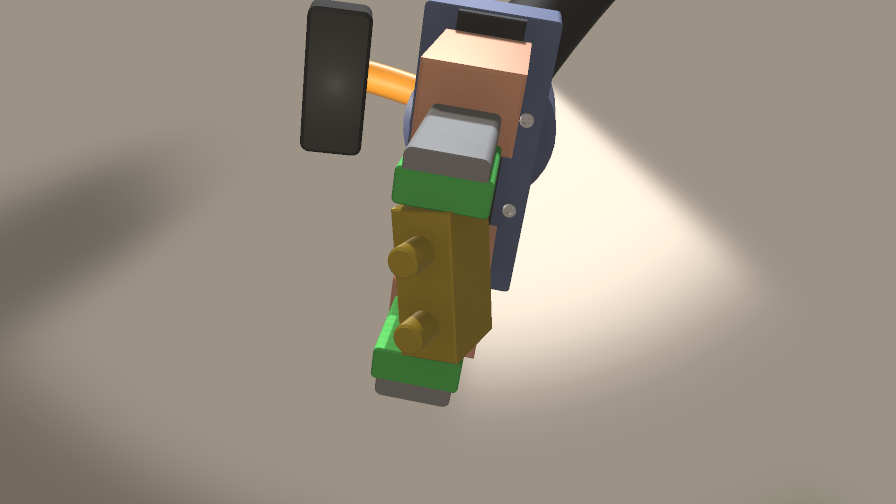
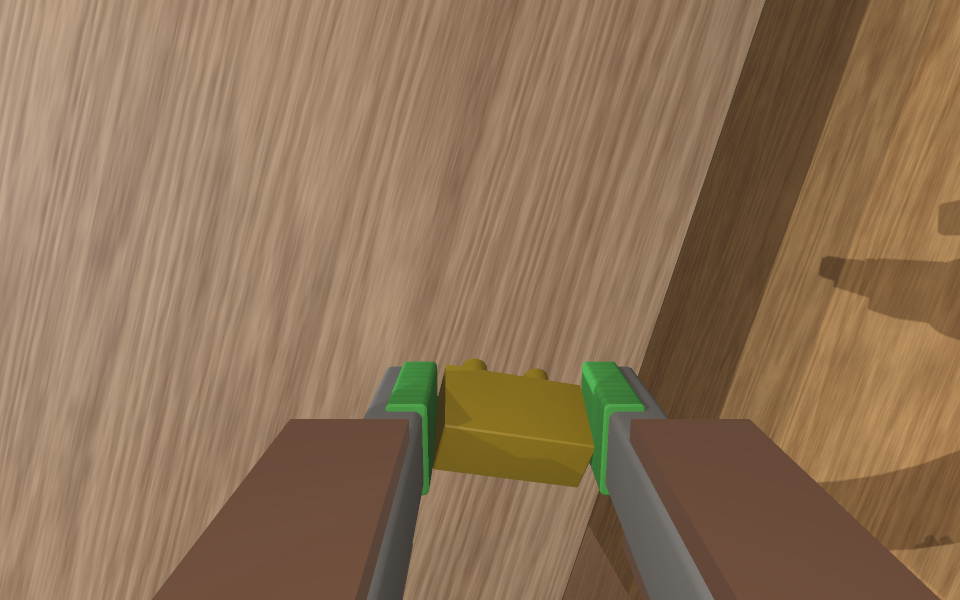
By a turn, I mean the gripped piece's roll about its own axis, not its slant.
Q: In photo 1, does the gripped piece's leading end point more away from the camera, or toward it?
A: toward

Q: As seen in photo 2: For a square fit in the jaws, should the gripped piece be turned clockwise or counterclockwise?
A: counterclockwise
